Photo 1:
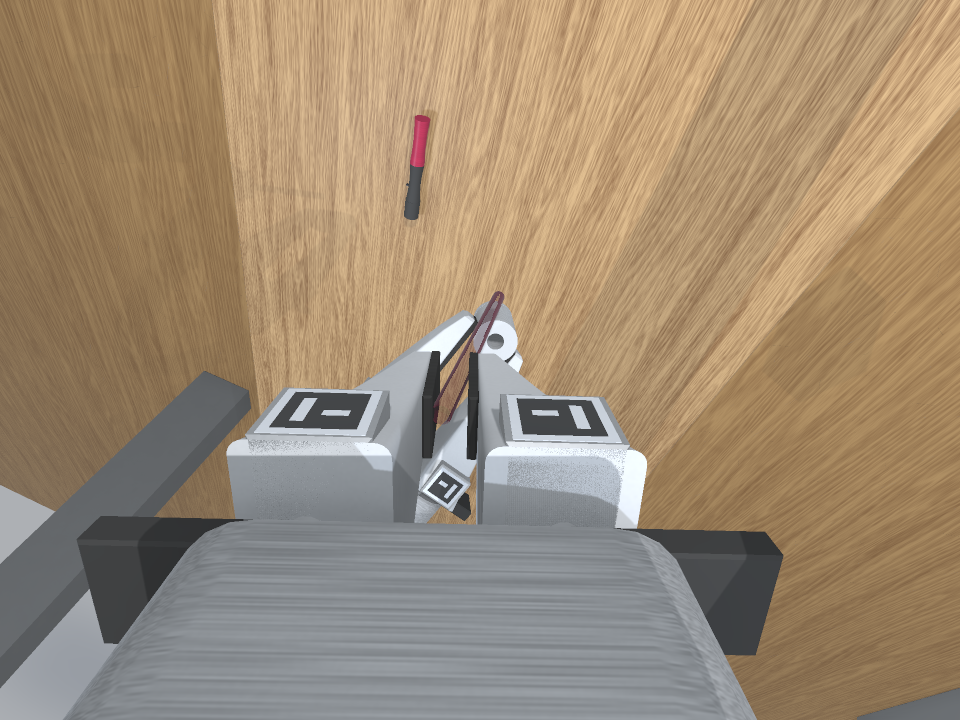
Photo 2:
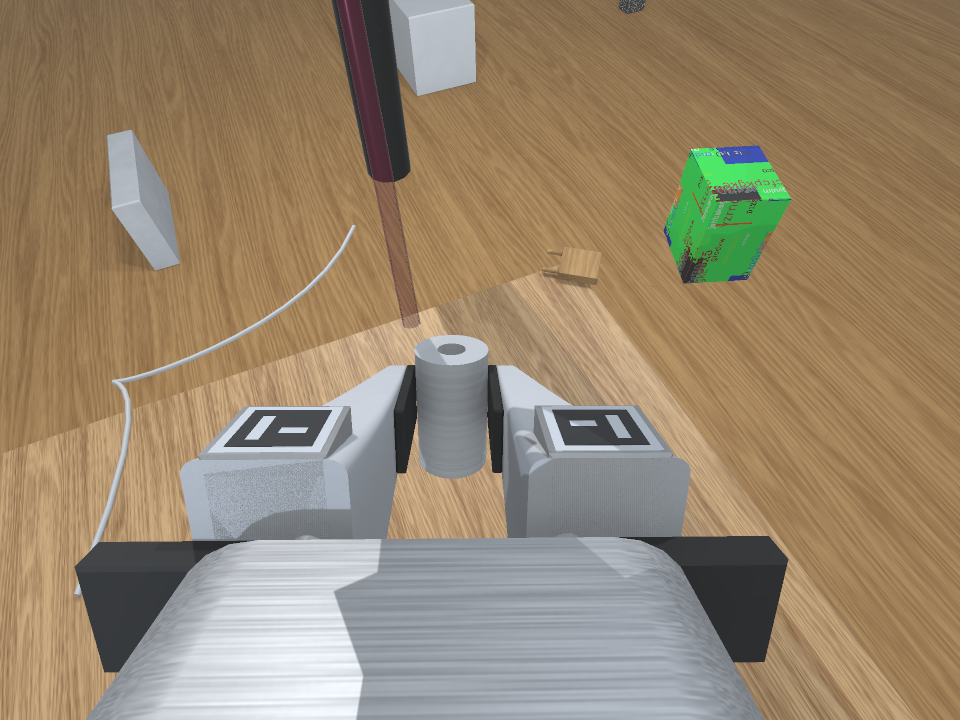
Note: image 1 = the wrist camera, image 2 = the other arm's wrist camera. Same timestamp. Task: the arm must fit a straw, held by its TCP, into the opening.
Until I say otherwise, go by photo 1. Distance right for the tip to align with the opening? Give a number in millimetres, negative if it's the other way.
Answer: -4.2

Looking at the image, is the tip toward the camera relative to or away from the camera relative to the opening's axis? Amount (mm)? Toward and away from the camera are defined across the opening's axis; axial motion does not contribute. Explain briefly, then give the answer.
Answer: Photo 1: tip at (498, 297), opening at (495, 341)
Photo 2: tip at (411, 324), opening at (451, 349)
Let g be the gap along the axis, d the offset away from photo 1's camera, and s the offset to the right in photo 1
s ≈ 4.2 mm
In photo 1 it looks -19.1 mm out along the axis: 0.32 g + 0.95 d - 0.03 s = -19.1
In photo 2 it looks 7.5 mm out along the axis: 0.91 g - 0.28 d + 0.3 s = 7.5
Solving: g = 0.6 mm, d = -20.2 mm
=> Toward, 20.2 mm

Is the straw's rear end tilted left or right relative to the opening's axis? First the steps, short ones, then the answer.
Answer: Tip at (498, 297)
50 mm back along its center line: (482, 330)
If it were straight, that would be at (504, 331)
The difference has a component of 22.1 px left
At about 2.87 px/mm, that's 22.1 / 2.87 = 7.7 mm
Its rear end leans asin(7.7 / 50) = 9° that way, so its tip points right
=> Left

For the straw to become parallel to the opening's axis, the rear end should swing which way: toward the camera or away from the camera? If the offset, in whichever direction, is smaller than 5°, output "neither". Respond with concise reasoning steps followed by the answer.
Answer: Tip at (498, 297)
50 mm back along its center line: (482, 330)
If it were straight, that would be at (504, 331)
The difference has a component of 3.7 px toward the camera
At about 2.74 px/mm, that's 3.7 / 2.74 = 1.4 mm
Its rear end leans asin(1.4 / 50) = 2° that way, so its tip points away from the camera
=> neither
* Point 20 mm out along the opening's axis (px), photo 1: (497, 356)
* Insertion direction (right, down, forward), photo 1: [-0.01, -0.35, 0.94]
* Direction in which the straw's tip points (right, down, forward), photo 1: [0.15, -0.34, 0.93]
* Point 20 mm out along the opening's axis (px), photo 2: (450, 277)
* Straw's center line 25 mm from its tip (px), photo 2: (395, 243)
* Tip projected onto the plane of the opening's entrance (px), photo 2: (411, 326)
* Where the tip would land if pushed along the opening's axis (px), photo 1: (498, 296)

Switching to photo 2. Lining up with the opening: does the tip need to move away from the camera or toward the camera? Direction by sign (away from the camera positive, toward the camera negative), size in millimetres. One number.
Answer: -17.4

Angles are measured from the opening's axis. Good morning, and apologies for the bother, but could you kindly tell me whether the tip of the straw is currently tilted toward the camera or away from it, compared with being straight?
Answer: Away
